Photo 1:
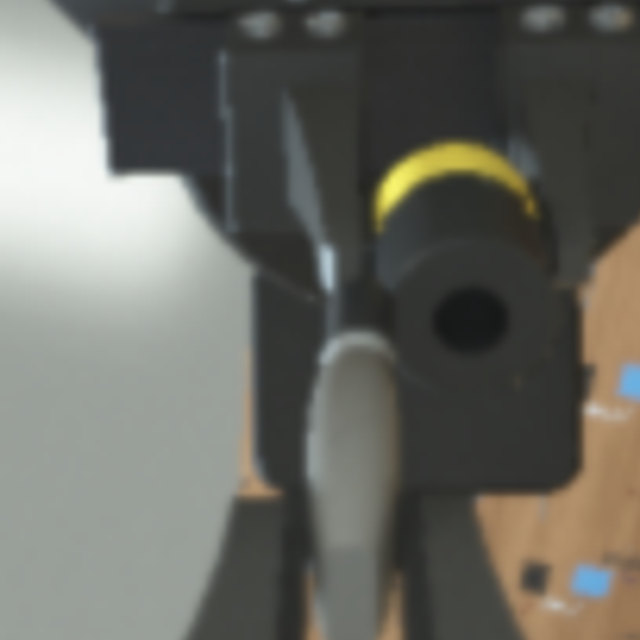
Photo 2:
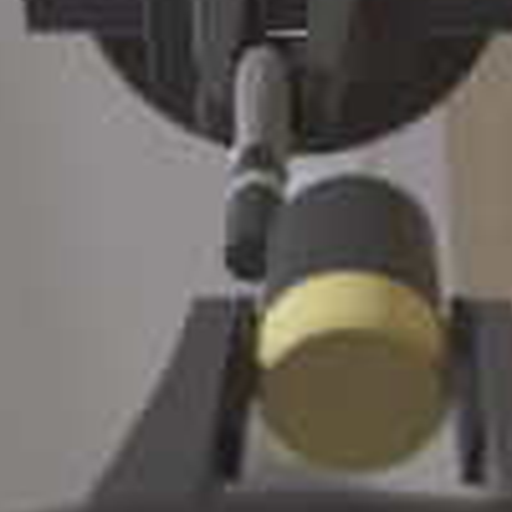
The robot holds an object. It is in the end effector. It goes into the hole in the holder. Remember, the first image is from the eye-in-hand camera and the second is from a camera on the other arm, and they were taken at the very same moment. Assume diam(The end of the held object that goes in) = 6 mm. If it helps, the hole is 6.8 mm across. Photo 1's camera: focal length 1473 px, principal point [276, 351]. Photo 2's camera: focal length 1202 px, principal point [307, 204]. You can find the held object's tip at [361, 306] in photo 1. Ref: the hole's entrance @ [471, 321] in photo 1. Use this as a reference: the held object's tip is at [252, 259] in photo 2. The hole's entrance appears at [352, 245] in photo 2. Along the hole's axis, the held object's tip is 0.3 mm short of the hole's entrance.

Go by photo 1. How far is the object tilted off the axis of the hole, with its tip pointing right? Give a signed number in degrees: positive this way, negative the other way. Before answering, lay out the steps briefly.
Tip at [361, 306]
30 mm back along its center line: [353, 501]
If it were straight, that would be at [367, 494]
The difference has a component of 14.5 px left
At about 14.13 px/mm, that's 14.5 / 14.13 = 1.0 mm
Its tail end leans asin(1.0 / 30) = 2° that way, so its tip points right
Final answer: +2
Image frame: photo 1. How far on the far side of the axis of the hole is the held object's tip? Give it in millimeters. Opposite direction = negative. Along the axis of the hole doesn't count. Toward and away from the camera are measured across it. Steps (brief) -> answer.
Tip at [361, 306], hole at [471, 321]
Gap along the axis ≈ 0.3 mm
Pushed straight in, it lands at [361, 304]
Its miss has a component of 27.6 px towards the camera
Scale that way ≈ 10.05 px/mm
Offset = 27.6 / 10.05 = 2.7 mm
Final answer: -2.7
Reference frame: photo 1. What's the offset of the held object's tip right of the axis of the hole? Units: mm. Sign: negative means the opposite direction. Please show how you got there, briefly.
Tip at [361, 306], hole at [471, 321]
Gap along the axis ≈ 0.3 mm
Pushed straight in, it lands at [361, 304]
Its miss has a component of 107.1 px left
Scale that way ≈ 11.3 px/mm
Offset = 107.1 / 11.3 = 9.5 mm
Final answer: -9.5
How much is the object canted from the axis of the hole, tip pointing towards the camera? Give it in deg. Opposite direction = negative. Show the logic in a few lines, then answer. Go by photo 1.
Tip at [361, 306]
30 mm back along its center line: [353, 501]
If it were straight, that would be at [367, 494]
The difference has a component of 5.8 px away from the camera
At about 11.84 px/mm, that's 5.8 / 11.84 = 0.5 mm
Its tail end leans asin(0.5 / 30) = 1° that way, so its tip points towards the camera
Final answer: +1
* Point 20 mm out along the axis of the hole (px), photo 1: [491, 438]
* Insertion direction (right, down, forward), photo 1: [0.04, -0.47, 0.88]
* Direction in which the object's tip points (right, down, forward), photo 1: [0.07, -0.49, 0.87]
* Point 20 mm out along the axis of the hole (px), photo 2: [352, 152]
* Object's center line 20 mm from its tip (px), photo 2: [260, 162]
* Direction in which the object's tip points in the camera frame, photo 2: [0.00, 0.51, -0.86]
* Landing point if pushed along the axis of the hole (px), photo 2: [252, 260]
